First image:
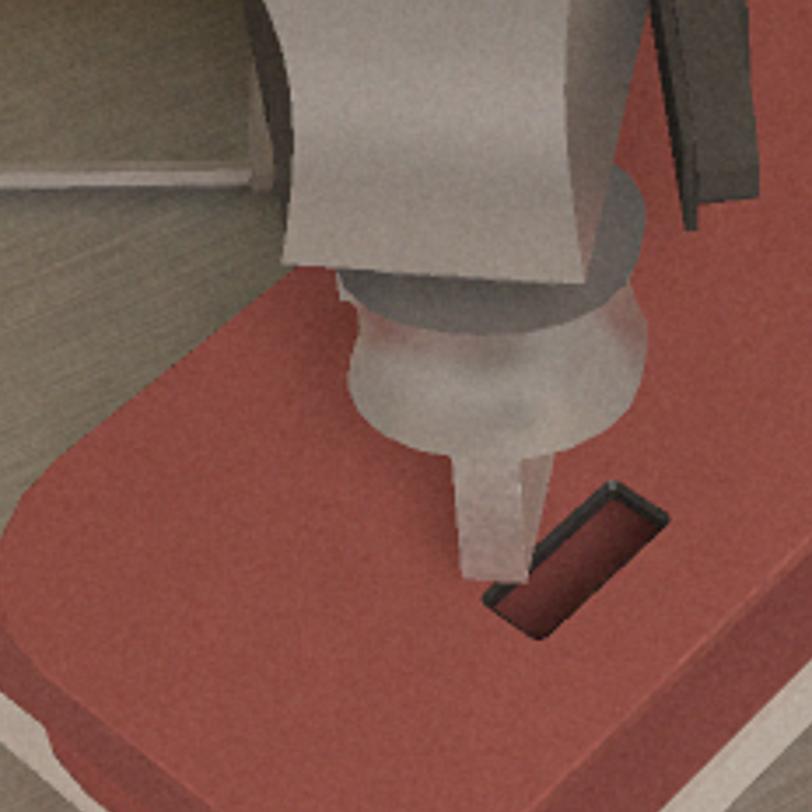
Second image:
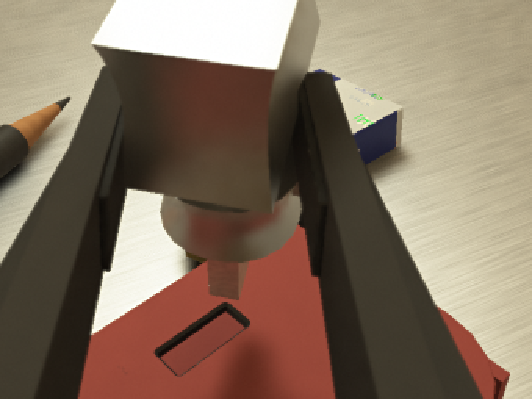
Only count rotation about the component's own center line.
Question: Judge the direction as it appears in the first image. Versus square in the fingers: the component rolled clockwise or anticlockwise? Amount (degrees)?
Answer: 13 degrees clockwise
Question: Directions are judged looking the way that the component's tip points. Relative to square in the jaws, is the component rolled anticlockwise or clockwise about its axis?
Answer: Clockwise
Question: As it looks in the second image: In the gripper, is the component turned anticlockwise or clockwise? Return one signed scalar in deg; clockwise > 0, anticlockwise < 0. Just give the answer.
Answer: +13
